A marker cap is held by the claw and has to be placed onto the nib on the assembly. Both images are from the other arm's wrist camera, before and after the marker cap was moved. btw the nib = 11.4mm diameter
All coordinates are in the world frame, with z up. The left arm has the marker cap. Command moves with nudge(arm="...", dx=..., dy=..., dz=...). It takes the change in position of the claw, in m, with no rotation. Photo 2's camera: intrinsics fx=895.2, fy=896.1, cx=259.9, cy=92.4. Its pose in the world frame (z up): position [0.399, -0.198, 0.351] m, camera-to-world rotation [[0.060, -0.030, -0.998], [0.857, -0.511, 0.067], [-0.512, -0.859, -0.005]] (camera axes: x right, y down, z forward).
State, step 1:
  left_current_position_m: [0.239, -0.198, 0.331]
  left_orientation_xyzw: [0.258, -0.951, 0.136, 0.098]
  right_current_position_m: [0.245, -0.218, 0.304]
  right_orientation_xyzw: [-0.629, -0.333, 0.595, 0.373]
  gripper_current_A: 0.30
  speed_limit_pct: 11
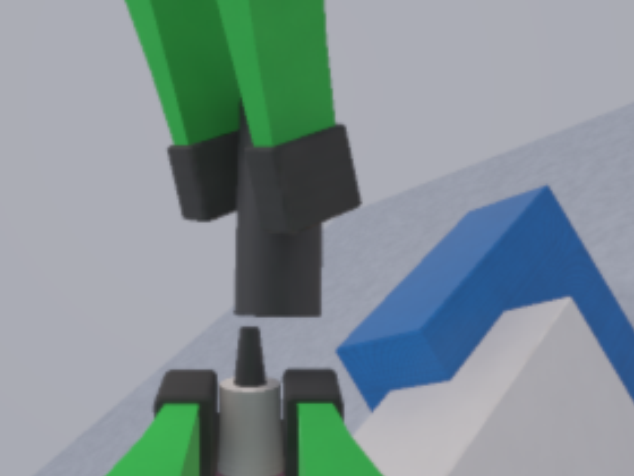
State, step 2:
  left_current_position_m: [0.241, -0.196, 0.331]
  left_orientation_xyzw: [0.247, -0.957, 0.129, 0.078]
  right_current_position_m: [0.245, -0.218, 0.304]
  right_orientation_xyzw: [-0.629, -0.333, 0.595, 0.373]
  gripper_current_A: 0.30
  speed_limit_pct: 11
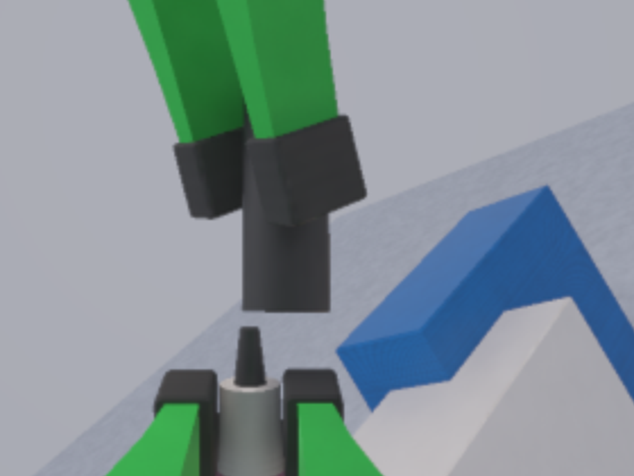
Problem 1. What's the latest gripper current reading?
0.30 A
